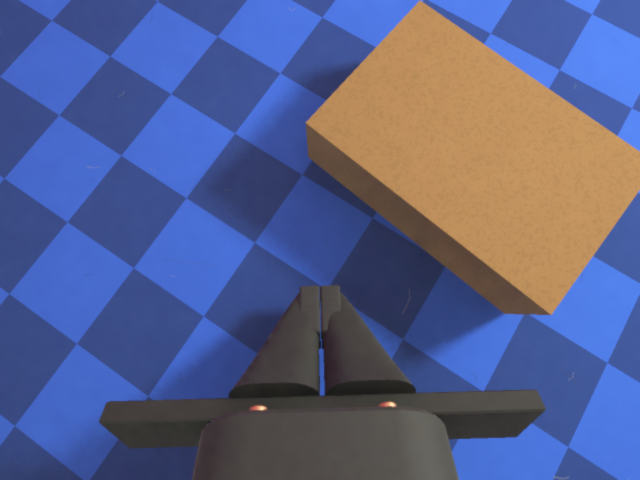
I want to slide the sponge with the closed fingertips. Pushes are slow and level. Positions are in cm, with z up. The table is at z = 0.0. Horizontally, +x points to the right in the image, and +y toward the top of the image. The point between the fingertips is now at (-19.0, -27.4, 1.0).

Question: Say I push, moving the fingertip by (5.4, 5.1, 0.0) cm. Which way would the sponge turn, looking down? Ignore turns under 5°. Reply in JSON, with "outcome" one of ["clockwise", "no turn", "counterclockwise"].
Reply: {"outcome": "no turn"}

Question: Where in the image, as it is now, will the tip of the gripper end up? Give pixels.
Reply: (448, 171)
